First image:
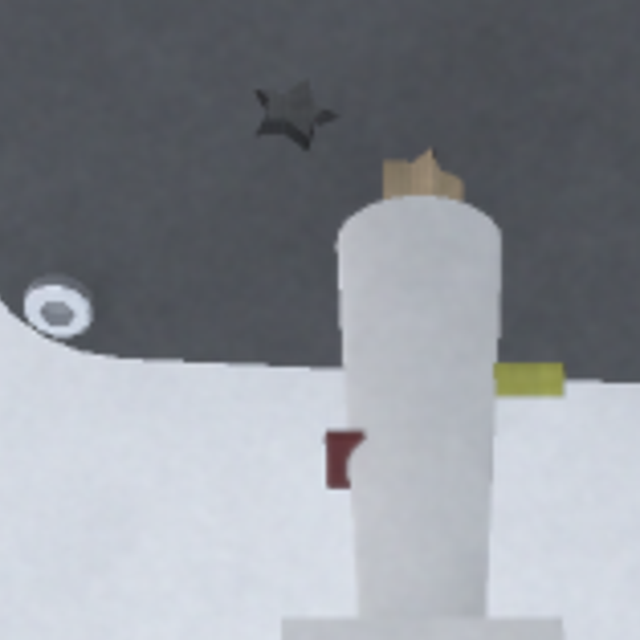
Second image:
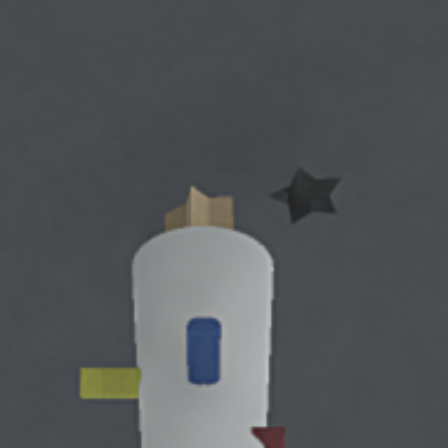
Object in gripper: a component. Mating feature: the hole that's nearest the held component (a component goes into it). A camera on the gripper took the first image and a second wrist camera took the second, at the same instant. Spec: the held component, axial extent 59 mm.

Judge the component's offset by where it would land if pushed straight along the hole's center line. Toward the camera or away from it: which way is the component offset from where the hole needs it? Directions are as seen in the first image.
Away
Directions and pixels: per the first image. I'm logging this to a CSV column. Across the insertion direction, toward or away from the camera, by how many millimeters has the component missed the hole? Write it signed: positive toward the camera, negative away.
-1.2
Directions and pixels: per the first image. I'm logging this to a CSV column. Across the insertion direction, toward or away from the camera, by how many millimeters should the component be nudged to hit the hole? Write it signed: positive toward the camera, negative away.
1.2
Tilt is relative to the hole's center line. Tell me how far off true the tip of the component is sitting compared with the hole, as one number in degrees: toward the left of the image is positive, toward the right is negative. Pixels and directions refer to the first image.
2°
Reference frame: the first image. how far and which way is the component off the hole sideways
8.5 mm right
